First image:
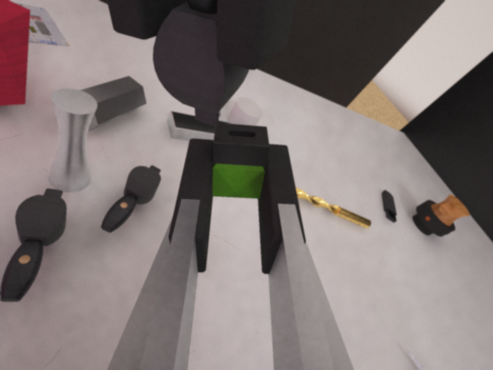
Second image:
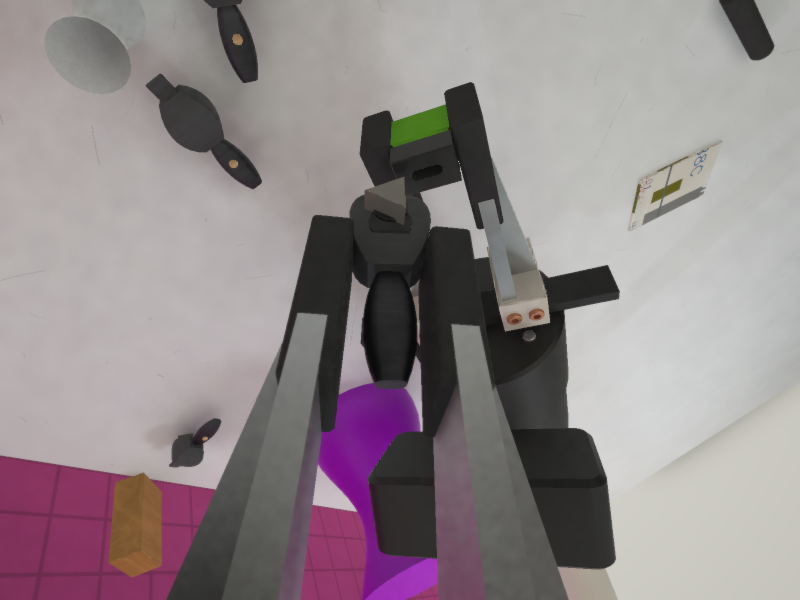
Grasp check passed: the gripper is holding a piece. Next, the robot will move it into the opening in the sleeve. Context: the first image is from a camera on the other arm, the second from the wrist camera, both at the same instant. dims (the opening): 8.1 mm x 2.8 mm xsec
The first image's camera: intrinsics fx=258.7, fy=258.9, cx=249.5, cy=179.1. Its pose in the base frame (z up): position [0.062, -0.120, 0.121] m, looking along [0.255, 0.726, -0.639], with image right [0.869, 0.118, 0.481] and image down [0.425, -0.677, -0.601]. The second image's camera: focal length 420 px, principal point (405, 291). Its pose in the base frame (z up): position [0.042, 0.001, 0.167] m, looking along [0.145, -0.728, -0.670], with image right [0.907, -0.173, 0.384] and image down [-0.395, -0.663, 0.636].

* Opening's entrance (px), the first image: (241, 133)
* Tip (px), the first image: (206, 121)
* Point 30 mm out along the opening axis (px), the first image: (253, 14)
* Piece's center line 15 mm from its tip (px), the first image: (205, 70)
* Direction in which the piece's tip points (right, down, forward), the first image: [-0.11, 0.64, 0.76]
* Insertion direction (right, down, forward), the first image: [-0.11, 0.72, 0.69]
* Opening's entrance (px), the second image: (426, 172)
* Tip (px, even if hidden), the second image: (387, 189)
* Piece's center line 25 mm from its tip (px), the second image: (389, 266)
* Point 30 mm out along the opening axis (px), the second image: (432, 254)
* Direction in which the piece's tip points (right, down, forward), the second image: [-0.04, -0.81, 0.59]
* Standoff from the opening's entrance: 2.9 mm
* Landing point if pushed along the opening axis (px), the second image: (388, 183)
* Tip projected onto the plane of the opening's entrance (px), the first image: (206, 130)

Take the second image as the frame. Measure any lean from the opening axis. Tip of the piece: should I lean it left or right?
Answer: Right.

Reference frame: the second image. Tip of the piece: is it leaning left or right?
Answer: Left.

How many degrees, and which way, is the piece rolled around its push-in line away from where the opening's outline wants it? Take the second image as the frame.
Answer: 23° clockwise.

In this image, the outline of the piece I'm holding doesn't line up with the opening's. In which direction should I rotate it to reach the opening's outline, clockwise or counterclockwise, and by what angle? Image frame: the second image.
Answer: Counterclockwise, 23°.

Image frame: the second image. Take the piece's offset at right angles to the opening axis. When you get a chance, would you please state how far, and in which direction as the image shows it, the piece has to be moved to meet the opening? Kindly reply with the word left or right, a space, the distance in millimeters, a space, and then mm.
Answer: right 9.7 mm

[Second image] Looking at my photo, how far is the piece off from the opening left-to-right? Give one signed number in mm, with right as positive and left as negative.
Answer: -9.7 mm

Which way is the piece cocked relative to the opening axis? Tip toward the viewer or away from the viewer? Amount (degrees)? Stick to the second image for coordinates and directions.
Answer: 6° toward

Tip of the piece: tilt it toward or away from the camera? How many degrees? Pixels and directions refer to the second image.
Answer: Away, 6°

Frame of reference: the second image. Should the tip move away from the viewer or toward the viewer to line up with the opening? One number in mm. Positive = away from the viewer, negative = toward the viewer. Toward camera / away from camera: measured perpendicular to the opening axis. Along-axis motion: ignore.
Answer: -2.8

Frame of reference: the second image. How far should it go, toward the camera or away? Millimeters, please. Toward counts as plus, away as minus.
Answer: +2.8 mm
